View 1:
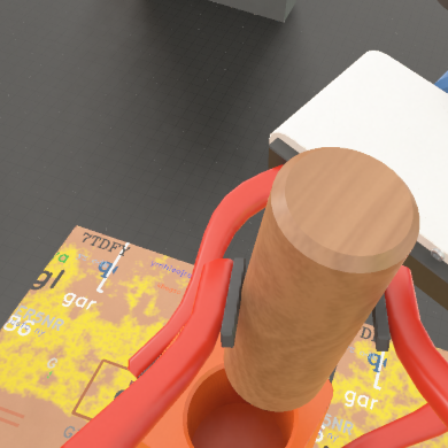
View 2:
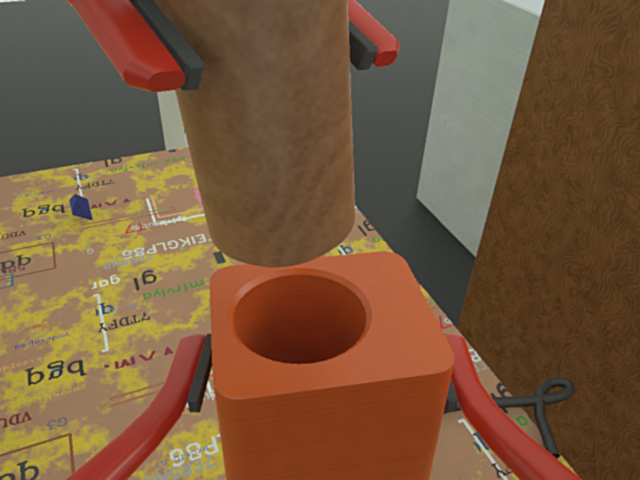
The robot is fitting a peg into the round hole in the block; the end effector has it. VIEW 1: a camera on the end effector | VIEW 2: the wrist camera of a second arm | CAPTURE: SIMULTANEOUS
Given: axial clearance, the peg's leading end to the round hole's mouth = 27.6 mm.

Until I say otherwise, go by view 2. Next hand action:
Swing the peg's back end 5° to the right and 4° further from the camera, pivoting on its tip. Shift the peg 3.1 mm to the right and 8.2 mm further from the camera. Then push it straight in.
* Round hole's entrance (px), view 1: (241,414)
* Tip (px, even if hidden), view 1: (275,361)
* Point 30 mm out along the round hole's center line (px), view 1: (244,373)
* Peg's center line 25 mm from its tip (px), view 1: (295,316)
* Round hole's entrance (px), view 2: (299,311)
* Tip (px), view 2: (283,227)
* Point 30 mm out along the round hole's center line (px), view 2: (299,194)
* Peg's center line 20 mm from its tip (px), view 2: (269,129)
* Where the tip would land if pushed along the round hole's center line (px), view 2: (286,336)
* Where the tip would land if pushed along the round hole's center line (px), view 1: (268,399)
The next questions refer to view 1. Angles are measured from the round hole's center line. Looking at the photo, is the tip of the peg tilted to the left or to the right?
To the left.
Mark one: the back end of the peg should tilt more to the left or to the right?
left
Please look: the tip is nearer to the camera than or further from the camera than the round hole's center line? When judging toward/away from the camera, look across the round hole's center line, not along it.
Further
